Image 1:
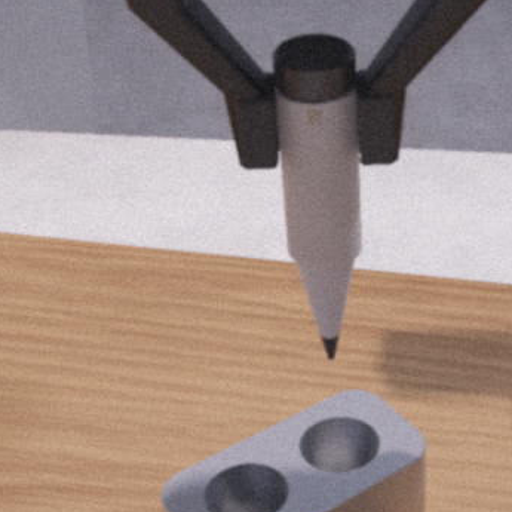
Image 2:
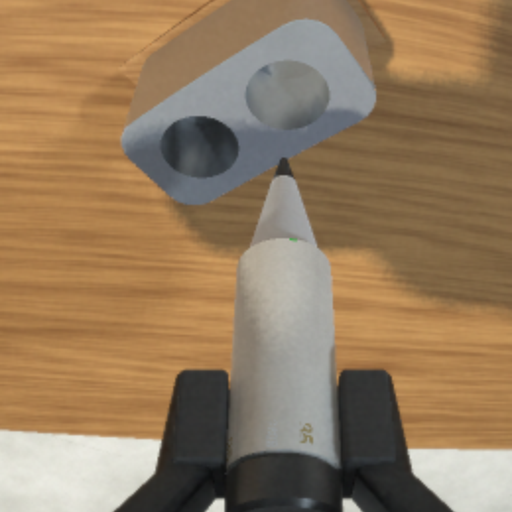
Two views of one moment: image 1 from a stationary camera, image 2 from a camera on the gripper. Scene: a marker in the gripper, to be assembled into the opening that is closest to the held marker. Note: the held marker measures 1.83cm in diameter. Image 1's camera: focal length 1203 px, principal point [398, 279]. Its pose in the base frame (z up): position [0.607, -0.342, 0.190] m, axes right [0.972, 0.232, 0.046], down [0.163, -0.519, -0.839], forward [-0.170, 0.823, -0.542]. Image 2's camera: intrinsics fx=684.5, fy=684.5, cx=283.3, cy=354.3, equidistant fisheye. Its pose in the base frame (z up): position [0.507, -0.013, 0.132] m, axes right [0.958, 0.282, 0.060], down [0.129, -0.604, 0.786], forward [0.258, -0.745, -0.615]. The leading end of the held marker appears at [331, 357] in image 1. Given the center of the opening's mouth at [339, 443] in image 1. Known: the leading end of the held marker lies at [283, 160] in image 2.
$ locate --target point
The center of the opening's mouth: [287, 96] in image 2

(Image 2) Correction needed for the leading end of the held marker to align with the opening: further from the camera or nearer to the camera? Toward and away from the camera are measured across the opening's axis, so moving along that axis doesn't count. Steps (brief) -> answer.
Image 2: leading end at [283, 160], opening at [287, 96]
Image 1: leading end at [331, 357], opening at [339, 443]
Let g be the gap along the axis, d the offset away from image 2's camera, and s the offset to the right in image 2
s ≈ -1.0 mm
In image 2 it looks 14.9 mm out along the axis: 0.54 g + 0.84 d = 14.9
In image 1 it looks 22.2 mm out along the axis: 0.73 g - 0.68 d - 0.01 s = 22.2
Solving: g = 29.3 mm, d = -1.1 mm
=> Further
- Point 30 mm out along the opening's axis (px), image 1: [335, 358]
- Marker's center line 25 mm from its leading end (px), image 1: [326, 279]
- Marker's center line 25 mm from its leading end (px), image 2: [283, 236]
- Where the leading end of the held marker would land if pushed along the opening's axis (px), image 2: [283, 92]
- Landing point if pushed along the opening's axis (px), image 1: [335, 441]
